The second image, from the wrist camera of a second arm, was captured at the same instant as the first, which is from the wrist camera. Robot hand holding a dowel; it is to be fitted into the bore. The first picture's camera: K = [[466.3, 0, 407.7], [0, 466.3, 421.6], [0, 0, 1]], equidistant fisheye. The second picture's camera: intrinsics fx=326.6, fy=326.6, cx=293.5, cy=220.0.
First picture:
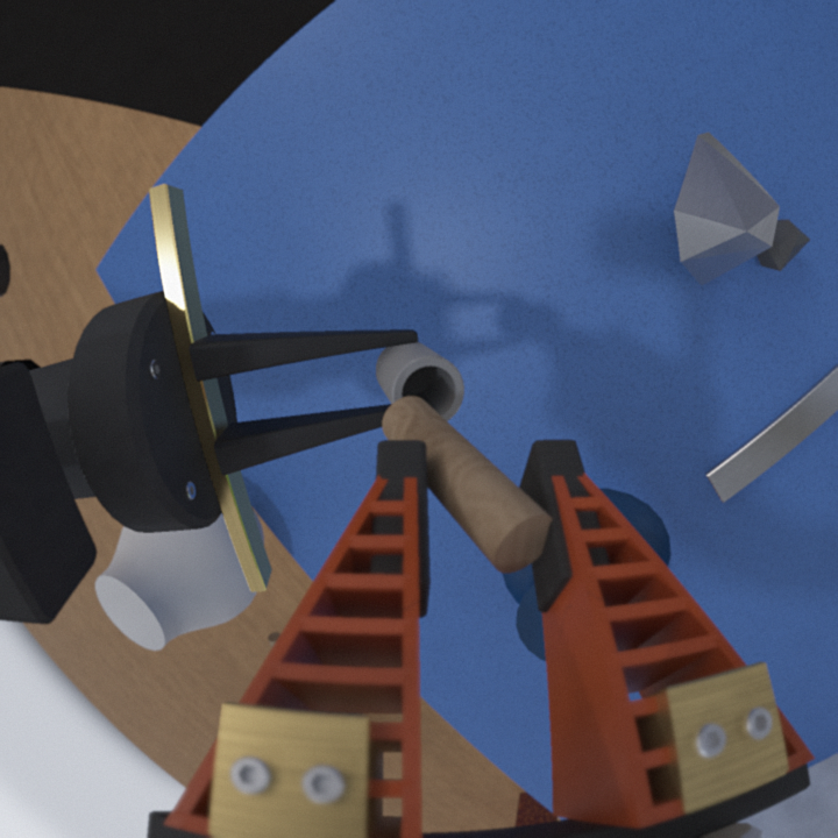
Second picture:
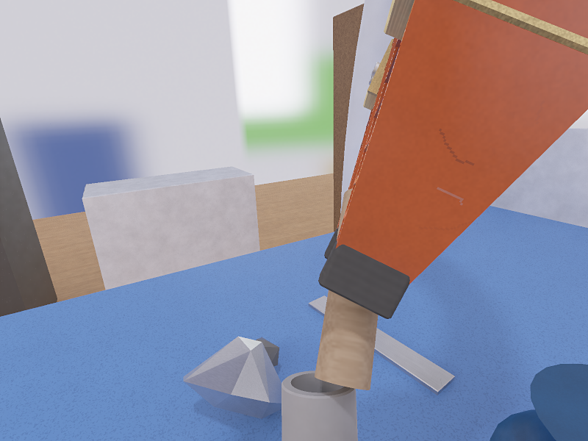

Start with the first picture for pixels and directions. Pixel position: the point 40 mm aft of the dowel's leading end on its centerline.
[503, 522]
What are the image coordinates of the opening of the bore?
[429, 393]
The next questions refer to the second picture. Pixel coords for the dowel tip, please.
[341, 382]
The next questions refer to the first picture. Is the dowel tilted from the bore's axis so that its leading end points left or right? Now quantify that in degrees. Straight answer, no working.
left, 14°
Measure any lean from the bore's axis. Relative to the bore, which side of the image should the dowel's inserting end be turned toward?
Right
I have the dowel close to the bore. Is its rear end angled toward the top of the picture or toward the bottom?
Bottom
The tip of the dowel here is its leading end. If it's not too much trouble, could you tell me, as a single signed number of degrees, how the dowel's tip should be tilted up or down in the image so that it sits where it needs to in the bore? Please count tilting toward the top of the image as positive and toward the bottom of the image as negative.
-10°
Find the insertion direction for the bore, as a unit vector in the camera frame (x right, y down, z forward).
[-0.20, -0.31, 0.93]
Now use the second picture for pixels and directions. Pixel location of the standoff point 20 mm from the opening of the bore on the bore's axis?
[316, 298]
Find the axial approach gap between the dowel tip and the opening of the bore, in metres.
0.002 m
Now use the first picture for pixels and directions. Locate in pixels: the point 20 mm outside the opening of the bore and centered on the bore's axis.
[453, 418]
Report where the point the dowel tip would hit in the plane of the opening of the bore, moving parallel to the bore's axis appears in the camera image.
[404, 417]
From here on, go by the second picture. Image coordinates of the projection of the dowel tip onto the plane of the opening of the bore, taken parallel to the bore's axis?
[342, 392]
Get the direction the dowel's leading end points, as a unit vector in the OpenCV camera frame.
[-0.20, 0.92, -0.33]
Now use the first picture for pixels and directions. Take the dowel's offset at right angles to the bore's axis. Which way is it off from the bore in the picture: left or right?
Left
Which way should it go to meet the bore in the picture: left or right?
Right
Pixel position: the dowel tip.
[406, 420]
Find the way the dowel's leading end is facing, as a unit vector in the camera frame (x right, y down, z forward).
[-0.43, -0.45, 0.78]
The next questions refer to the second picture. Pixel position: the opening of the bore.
[318, 382]
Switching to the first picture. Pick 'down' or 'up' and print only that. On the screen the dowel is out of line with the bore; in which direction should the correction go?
up
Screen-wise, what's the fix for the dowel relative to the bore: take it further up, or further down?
Take it further up on the screen.
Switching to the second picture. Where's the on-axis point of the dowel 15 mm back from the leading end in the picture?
[350, 315]
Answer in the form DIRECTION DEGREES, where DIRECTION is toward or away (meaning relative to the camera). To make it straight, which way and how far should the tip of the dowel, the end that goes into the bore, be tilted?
away 14
